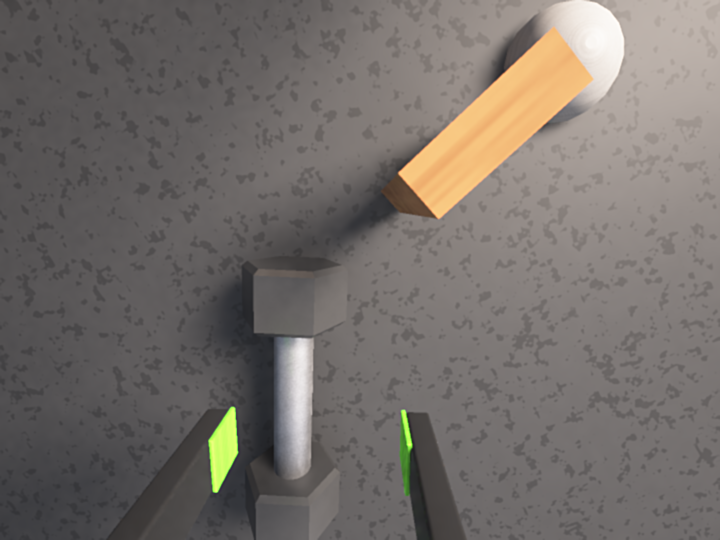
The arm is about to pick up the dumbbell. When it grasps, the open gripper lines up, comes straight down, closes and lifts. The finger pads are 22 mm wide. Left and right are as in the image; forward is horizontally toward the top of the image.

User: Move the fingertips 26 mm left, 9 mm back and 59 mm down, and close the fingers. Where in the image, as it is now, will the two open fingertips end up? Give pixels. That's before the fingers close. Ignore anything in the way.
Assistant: [229, 382] and [347, 384]

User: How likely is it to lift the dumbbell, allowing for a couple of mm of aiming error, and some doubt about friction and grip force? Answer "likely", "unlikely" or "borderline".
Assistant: unlikely

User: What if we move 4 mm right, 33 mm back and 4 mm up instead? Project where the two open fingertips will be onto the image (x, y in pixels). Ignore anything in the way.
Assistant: [247, 502] and [409, 505]

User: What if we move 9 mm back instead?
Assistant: [237, 447] and [399, 450]

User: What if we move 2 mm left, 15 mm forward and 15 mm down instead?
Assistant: [241, 383] and [393, 385]

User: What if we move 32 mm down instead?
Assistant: [257, 392] and [394, 394]
